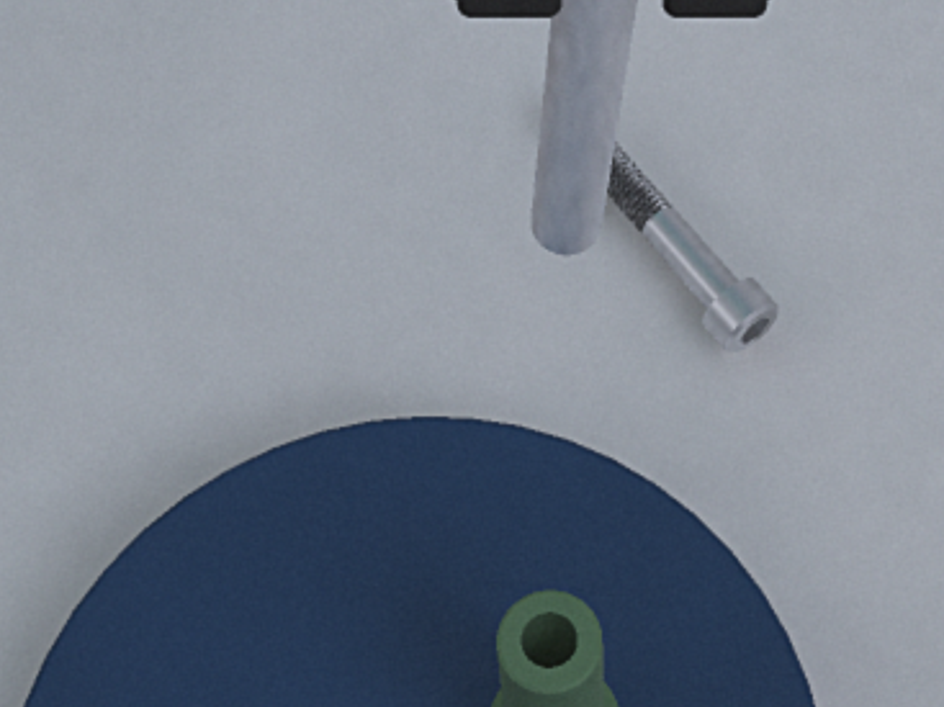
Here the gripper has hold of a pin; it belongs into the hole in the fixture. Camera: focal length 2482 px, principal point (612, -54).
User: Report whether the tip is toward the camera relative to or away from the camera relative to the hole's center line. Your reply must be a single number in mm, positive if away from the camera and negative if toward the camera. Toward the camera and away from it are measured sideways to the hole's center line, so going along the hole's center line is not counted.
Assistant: -0.3
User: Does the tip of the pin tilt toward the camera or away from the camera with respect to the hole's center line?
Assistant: Away
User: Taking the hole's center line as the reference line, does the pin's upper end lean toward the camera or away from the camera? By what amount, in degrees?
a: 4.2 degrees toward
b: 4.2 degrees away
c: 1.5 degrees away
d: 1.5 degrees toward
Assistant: a
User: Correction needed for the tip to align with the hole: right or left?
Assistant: Left
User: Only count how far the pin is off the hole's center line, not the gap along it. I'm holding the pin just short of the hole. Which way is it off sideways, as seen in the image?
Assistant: Right.
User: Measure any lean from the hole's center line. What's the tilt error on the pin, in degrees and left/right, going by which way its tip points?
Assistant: 3.8° left
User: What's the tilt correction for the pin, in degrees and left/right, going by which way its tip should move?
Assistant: 3.8° right
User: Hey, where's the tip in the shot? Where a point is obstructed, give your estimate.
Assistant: (565, 225)
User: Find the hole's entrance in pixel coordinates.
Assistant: (549, 640)
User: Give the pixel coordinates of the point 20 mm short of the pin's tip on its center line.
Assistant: (581, 101)
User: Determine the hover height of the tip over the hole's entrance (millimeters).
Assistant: 89.6
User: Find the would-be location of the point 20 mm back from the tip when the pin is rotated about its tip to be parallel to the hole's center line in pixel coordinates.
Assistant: (561, 83)
